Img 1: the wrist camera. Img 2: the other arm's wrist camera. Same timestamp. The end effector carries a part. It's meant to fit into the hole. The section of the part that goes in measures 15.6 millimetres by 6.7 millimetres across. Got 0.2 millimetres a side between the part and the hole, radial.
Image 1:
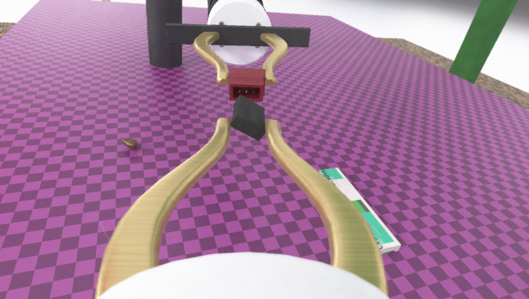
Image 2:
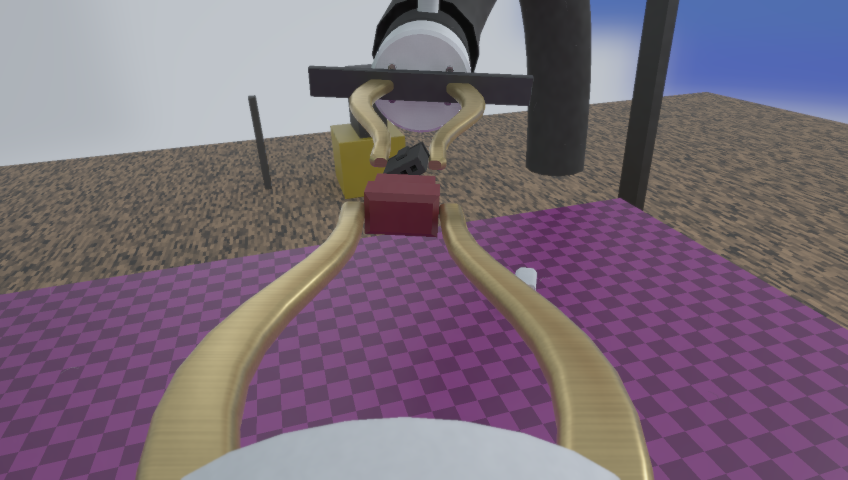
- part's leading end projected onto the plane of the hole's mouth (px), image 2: (400, 189)
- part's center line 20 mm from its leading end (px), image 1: (248, 124)

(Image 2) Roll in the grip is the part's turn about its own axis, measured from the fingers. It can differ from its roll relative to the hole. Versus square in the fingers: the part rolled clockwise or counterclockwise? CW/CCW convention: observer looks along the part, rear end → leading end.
clockwise
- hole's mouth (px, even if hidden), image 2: (406, 189)
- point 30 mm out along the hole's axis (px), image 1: (245, 116)

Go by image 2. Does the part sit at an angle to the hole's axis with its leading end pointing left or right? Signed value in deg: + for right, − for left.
-1
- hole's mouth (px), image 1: (246, 92)
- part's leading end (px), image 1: (249, 105)

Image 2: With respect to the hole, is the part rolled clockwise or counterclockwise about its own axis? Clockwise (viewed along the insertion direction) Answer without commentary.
clockwise
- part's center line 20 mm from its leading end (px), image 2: (408, 159)

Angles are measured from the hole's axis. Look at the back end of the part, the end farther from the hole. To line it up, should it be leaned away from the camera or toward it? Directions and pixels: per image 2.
Toward it

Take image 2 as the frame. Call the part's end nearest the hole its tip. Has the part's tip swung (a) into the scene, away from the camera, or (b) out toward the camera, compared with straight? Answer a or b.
b
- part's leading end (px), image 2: (404, 173)
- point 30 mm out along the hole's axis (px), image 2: (411, 162)

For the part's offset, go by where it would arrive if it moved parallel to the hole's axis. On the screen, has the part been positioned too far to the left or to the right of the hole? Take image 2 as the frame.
It has been positioned too far to the left.
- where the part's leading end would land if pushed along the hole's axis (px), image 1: (249, 93)

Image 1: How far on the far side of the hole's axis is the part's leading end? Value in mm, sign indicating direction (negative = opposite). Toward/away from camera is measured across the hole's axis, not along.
0.0

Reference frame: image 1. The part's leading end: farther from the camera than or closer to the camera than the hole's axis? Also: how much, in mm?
0.0 mm
